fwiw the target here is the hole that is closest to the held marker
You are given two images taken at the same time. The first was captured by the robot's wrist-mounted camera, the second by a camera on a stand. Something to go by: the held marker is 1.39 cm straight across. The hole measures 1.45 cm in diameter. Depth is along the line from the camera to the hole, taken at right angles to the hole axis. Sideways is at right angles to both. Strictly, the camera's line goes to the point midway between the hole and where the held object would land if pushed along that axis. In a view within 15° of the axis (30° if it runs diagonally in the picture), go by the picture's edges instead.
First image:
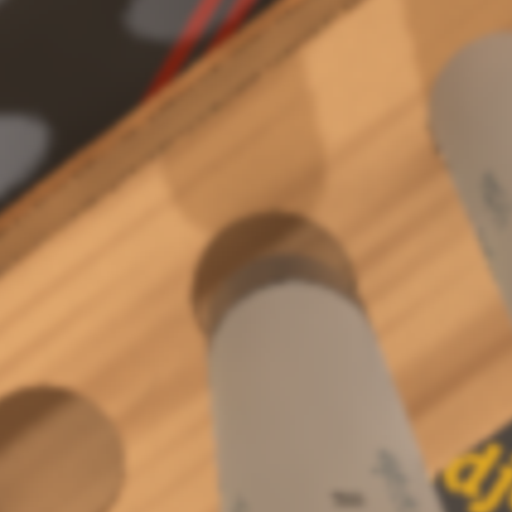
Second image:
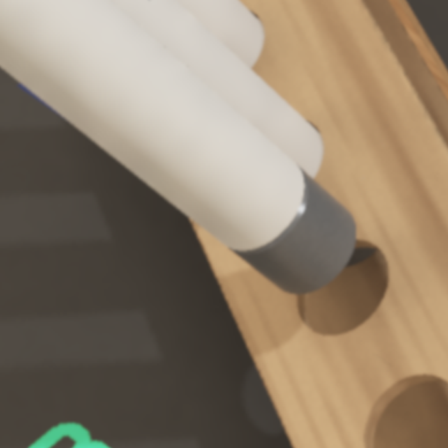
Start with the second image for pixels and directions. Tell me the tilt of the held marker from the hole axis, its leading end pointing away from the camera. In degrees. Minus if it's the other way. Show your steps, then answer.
Leading end at [315, 250]
50 mm back along its center line: [83, 54]
If it were straight, that would be at [93, 62]
The difference has a component of 12.8 px away from the camera
At about 5.74 px/mm, that's 12.8 / 5.74 = 2.2 mm
Its rear end leans asin(2.2 / 50) = 3° that way, so its leading end points towards the camera
So: -3
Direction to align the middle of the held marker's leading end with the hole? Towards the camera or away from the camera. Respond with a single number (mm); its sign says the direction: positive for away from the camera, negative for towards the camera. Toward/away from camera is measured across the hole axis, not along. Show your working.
The second image: leading end at [315, 250], hole at [342, 287]
The first image: leading end at [286, 332], hole at [274, 291]
Let g be the gap along the axis, d the offset away from the second image's camera, and s the offset downward in the second image
s ≈ -1.4 mm
In the second image it looks 5.8 mm out along the axis: 0.65 g + 0.76 d = 5.8
In the first image it looks 3.5 mm out along the axis: 0.23 g - 0.75 d - 0.62 s = 3.5
Solving: g = 9.6 mm, d = -0.6 mm
So: 0.6
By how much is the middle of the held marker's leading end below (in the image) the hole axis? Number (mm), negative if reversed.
-1.4
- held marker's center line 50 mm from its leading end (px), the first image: [323, 490]
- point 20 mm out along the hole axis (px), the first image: [279, 349]
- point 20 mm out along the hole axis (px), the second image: [265, 222]
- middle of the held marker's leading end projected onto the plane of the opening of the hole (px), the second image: [351, 281]
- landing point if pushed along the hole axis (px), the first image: [283, 305]
